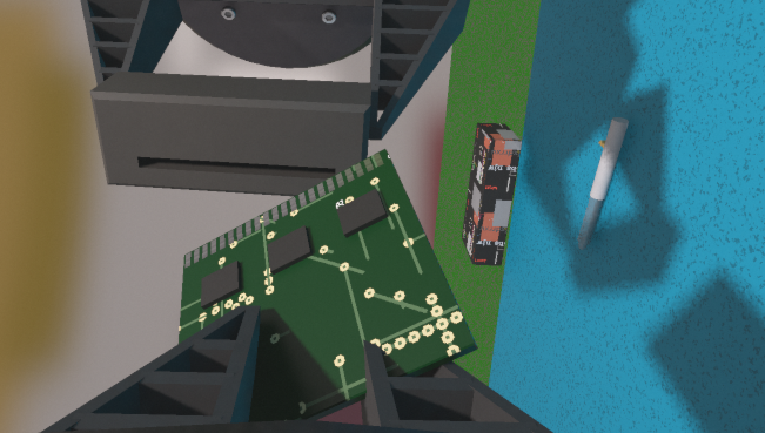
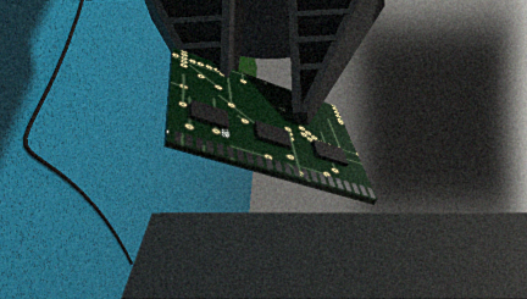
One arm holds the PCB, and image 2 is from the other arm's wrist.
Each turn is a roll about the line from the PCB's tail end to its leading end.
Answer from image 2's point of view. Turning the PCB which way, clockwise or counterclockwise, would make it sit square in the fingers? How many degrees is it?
30 degrees counterclockwise
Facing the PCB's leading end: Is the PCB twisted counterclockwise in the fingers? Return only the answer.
No
